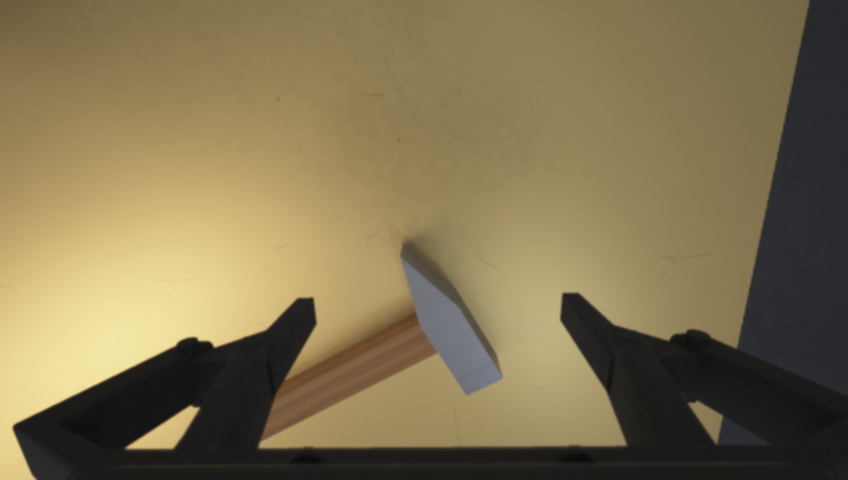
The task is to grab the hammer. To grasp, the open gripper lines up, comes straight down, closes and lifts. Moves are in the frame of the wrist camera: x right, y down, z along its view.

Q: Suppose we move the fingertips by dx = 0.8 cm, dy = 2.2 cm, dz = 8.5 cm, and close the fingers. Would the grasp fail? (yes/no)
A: yes
